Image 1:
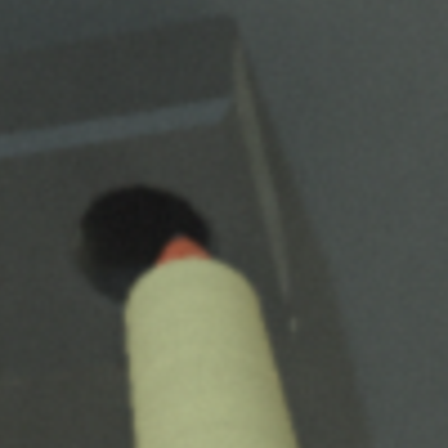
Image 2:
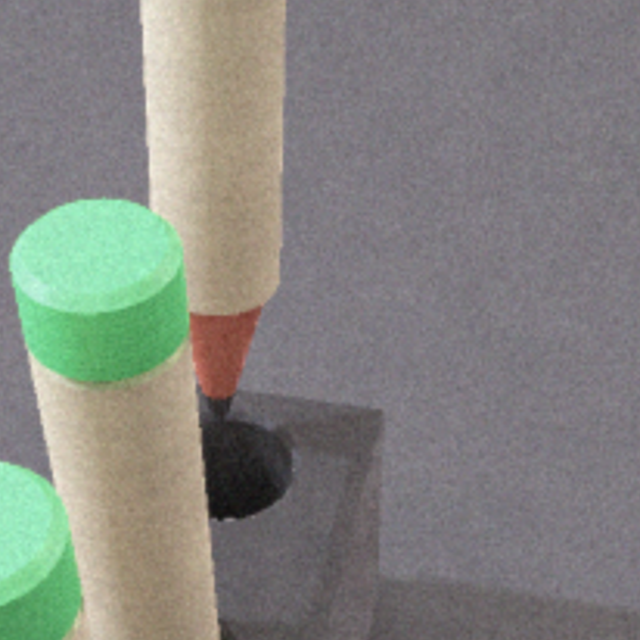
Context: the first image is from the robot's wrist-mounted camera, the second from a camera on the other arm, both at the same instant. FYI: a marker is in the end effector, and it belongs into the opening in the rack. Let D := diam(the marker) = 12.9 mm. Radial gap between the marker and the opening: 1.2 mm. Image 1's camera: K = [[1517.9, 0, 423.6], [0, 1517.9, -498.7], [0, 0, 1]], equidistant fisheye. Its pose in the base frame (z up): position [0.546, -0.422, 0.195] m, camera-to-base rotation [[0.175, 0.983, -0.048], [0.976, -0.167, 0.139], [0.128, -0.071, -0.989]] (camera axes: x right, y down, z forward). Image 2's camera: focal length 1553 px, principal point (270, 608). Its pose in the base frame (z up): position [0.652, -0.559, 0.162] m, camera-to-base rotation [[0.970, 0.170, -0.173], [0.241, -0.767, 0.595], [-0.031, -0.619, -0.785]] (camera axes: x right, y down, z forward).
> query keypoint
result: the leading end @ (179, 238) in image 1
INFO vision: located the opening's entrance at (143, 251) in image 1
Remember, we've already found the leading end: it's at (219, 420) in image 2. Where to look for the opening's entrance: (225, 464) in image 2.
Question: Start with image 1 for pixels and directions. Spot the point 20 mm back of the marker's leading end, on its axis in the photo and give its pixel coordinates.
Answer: (193, 319)
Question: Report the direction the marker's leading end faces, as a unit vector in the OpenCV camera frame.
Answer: [-0.21, 0.06, 0.98]
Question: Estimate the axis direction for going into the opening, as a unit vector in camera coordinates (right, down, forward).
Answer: [-0.13, 0.07, 0.99]
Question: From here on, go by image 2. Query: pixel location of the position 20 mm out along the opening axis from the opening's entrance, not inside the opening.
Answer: (214, 326)
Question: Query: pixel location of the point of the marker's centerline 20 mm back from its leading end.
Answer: (217, 271)
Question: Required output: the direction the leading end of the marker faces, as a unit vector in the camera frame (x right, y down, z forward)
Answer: [-0.01, 0.68, 0.74]
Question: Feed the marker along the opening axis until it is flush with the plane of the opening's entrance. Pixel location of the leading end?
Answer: (220, 433)
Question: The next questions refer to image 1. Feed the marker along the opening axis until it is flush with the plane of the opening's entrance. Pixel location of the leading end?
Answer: (180, 231)
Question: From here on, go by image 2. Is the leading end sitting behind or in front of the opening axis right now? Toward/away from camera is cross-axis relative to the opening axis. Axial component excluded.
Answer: Behind
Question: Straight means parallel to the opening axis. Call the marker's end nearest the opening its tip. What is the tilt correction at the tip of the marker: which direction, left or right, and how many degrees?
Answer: Right, 2.8°
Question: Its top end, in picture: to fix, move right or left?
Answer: left
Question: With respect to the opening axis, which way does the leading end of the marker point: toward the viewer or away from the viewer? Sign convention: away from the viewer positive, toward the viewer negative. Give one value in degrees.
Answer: -4.1
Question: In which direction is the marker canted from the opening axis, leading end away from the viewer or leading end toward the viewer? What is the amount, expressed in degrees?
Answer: 4.1° toward
